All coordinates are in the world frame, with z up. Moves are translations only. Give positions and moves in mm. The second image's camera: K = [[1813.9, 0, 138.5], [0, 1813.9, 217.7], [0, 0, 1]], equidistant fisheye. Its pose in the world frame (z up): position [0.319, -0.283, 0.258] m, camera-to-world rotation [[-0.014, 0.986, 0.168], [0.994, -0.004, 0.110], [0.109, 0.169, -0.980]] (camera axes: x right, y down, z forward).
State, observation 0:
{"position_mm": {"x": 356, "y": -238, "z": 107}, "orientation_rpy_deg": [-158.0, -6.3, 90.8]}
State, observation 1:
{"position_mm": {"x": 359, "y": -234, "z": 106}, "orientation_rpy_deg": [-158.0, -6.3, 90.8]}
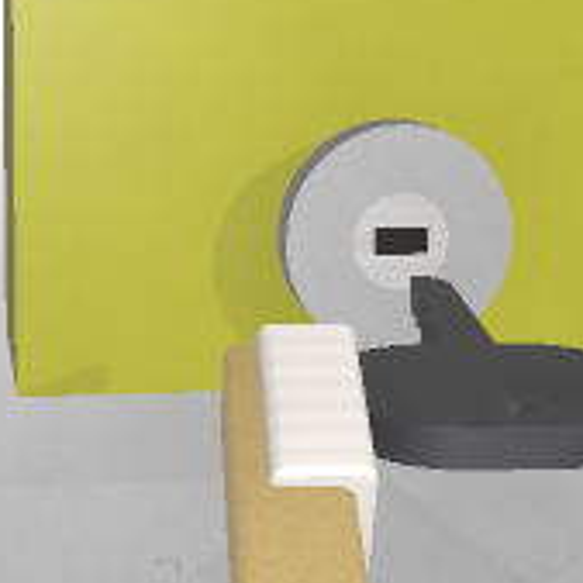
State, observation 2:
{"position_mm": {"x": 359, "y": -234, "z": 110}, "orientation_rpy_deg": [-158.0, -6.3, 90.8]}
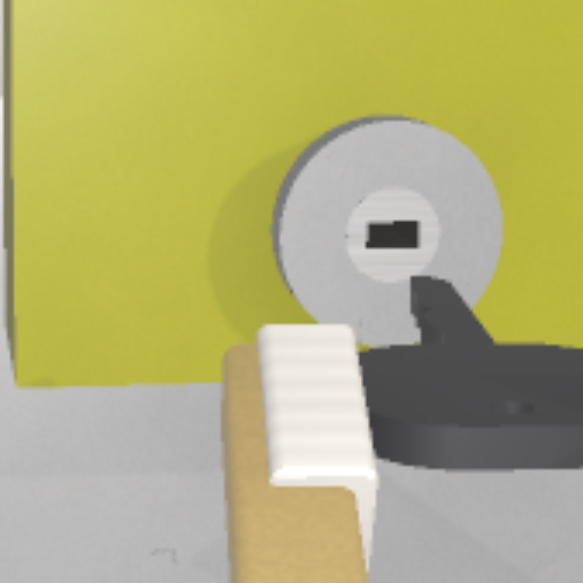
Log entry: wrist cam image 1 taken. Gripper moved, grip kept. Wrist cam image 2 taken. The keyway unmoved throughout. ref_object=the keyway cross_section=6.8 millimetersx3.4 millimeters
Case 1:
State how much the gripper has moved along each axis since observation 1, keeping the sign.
{"x": 0, "y": 0, "z": 4}
